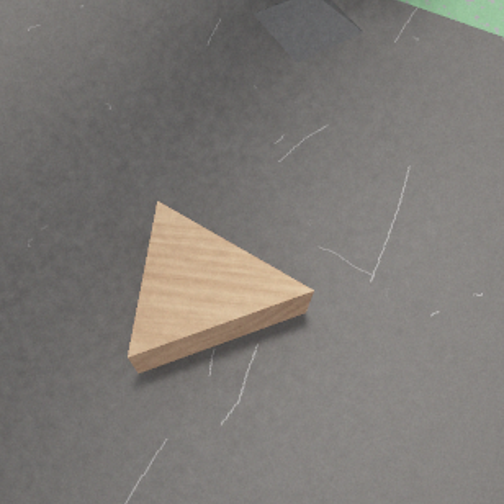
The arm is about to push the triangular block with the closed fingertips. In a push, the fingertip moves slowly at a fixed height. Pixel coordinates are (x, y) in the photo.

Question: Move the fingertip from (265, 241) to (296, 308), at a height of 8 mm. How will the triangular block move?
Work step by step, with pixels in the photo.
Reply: In the photo, it goes mostly down.
The center of mass is at (201, 291).
The push's line passes right of the center of mass.
Pushing down, right of the center of mass, turns it clockwise.
Answer: It slides, and turns clockwise by about 15° (seen from above).
